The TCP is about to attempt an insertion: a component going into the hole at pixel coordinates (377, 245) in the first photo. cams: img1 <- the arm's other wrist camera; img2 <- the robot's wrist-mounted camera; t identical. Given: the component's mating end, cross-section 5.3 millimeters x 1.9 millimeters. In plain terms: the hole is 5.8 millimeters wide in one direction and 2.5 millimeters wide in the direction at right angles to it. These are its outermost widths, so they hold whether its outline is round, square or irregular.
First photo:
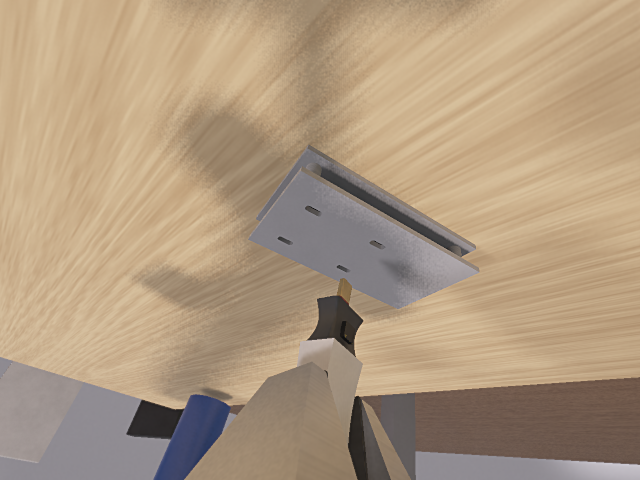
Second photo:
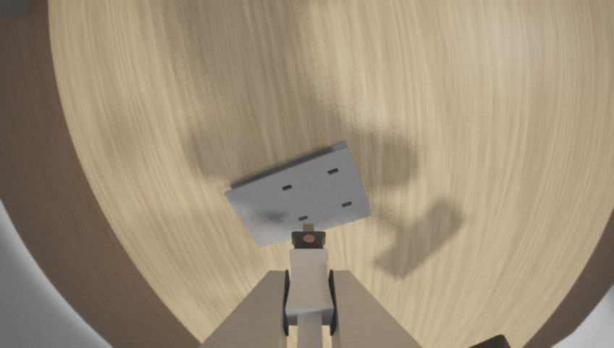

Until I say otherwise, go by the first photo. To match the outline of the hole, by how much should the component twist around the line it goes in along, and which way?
Anticlockwise, 23.4°.

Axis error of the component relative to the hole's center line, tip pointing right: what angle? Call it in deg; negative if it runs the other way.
3.1

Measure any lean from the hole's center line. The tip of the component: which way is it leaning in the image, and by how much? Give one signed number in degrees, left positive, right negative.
-3.1°

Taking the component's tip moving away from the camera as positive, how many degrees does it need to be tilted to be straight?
-3.5°

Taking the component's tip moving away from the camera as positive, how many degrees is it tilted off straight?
3.5°
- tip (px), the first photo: [346, 282]
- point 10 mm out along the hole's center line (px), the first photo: [375, 269]
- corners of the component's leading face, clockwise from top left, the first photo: [339, 278], [344, 277], [353, 287], [347, 288]
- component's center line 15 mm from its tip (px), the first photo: [337, 325]
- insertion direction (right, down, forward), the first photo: [0.16, -0.78, 0.60]
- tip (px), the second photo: [308, 225]
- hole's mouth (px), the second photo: [302, 218]
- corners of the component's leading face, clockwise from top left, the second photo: [302, 223], [313, 223], [313, 226], [302, 226]
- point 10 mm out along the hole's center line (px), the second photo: [300, 229]
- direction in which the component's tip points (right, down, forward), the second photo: [0.00, -0.42, 0.91]
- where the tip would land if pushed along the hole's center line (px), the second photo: [310, 207]
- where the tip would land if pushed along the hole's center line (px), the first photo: [351, 243]

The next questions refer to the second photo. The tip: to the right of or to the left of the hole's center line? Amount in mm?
3 mm right
